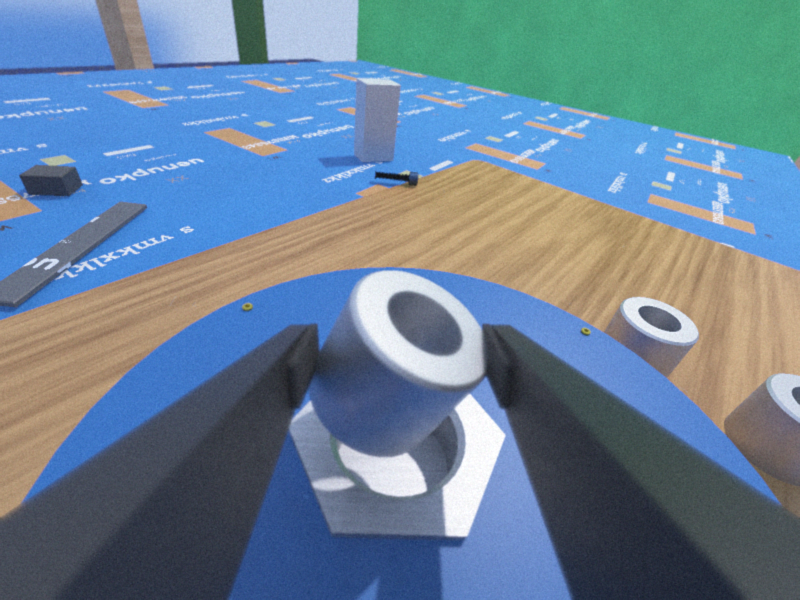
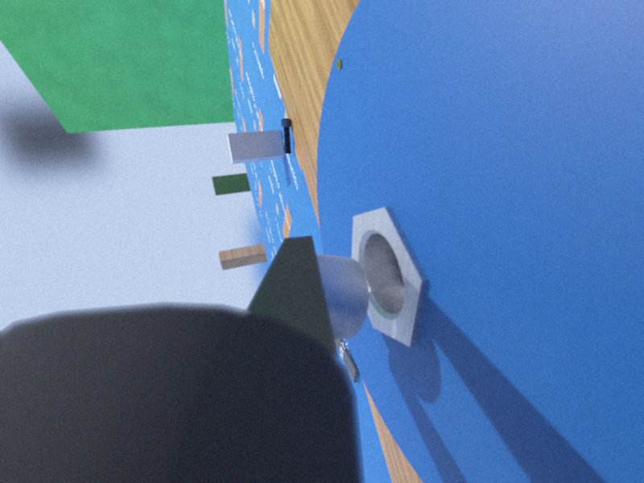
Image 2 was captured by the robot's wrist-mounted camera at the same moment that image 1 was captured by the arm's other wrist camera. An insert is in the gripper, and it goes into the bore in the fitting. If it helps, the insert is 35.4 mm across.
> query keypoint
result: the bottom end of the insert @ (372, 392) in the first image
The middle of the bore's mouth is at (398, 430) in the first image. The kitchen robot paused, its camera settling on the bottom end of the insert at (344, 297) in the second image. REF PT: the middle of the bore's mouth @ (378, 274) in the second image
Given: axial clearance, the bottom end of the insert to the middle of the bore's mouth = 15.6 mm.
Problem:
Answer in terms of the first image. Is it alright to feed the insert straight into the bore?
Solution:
No. Tilt the insert's tail end 21° to the left, pivoting on its leading end. Shift the insert 8.7 mm to the right. Then push it straight in.
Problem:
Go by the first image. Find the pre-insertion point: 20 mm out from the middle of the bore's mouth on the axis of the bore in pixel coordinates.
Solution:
(406, 386)
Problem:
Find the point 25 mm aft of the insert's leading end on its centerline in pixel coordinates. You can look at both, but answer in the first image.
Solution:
(417, 333)
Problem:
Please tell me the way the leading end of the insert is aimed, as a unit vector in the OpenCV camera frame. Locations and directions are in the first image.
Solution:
[-0.45, 0.69, 0.57]
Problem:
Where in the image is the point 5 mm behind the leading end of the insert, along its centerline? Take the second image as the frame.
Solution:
(334, 296)
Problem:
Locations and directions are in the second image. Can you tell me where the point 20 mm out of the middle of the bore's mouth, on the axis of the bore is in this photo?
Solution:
(336, 284)
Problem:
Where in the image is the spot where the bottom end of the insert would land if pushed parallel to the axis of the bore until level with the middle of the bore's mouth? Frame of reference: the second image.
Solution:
(376, 289)
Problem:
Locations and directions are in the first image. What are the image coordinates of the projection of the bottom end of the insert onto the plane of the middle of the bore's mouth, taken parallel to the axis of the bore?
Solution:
(369, 426)
